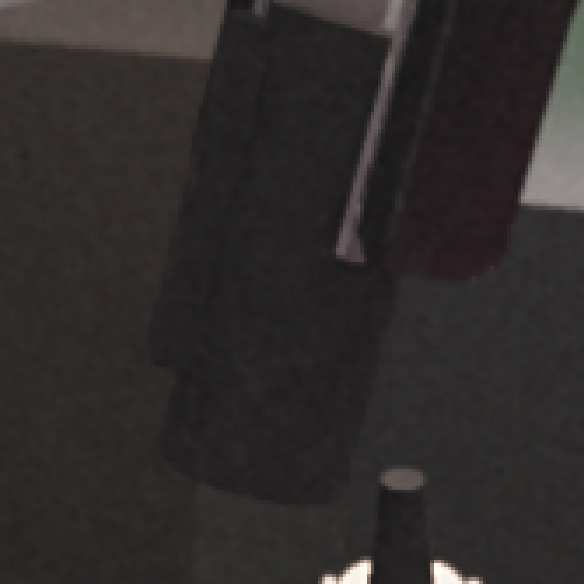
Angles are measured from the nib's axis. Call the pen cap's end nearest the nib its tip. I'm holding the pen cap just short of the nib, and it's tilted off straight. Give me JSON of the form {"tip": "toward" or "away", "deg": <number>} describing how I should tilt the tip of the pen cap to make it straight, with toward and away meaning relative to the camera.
{"tip": "away", "deg": 14}
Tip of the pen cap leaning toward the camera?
Yes
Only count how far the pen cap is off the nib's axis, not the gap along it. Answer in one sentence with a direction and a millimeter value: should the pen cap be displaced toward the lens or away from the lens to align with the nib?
It should be displaced 3 mm away from the lens.
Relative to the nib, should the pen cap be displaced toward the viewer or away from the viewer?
Away from the viewer
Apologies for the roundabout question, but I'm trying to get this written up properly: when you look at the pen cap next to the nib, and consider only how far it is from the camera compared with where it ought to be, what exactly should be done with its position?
Move it farther from the camera
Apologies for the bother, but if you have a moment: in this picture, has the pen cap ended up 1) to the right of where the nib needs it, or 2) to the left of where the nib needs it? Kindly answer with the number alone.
2
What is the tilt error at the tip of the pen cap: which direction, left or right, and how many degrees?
Left, 15°
